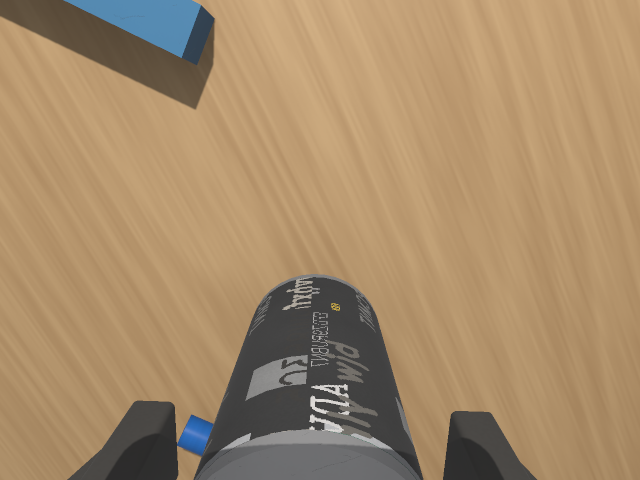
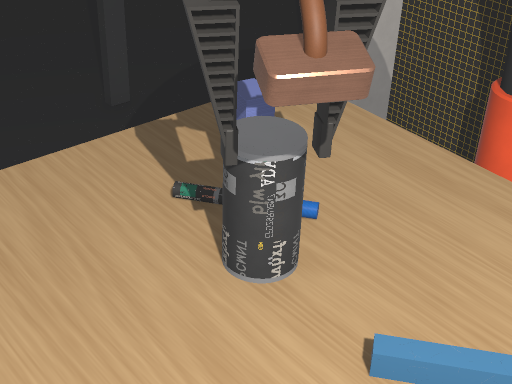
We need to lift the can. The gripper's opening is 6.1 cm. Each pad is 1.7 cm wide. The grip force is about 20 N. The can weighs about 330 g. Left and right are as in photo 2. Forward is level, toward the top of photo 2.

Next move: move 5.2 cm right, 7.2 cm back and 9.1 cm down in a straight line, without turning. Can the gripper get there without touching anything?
Yes.
